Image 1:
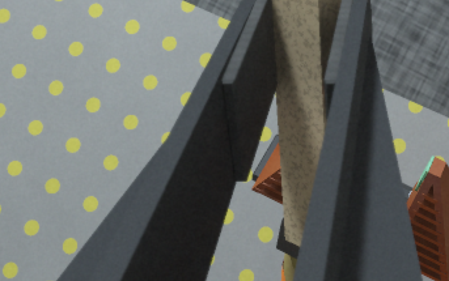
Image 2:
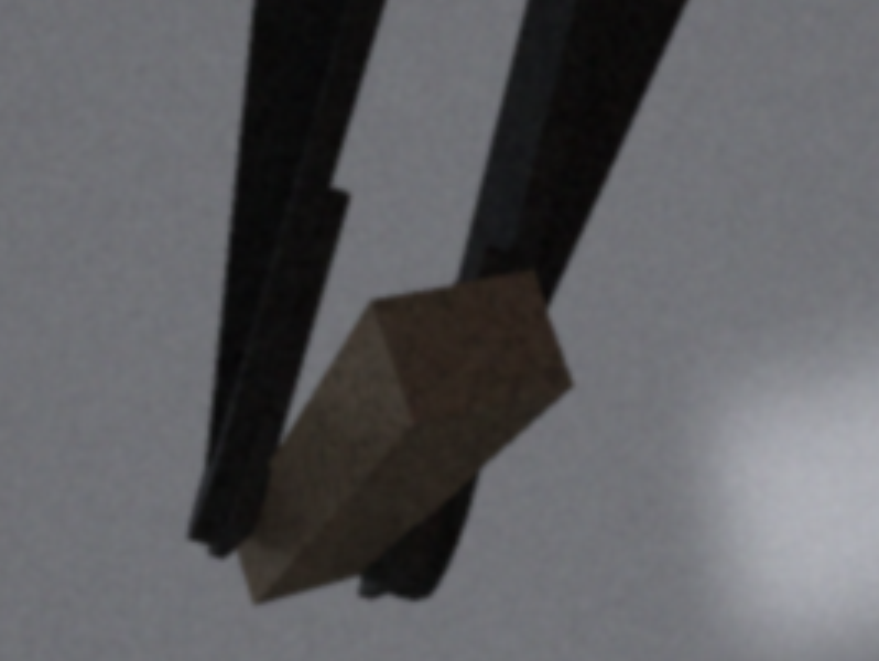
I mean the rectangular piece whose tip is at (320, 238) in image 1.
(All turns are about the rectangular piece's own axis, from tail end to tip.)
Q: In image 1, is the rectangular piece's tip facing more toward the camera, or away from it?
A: Away
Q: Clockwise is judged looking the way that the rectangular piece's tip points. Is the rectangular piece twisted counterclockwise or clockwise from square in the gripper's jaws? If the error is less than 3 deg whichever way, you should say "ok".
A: Clockwise
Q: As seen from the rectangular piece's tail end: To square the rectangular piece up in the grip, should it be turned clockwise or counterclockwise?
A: Counterclockwise
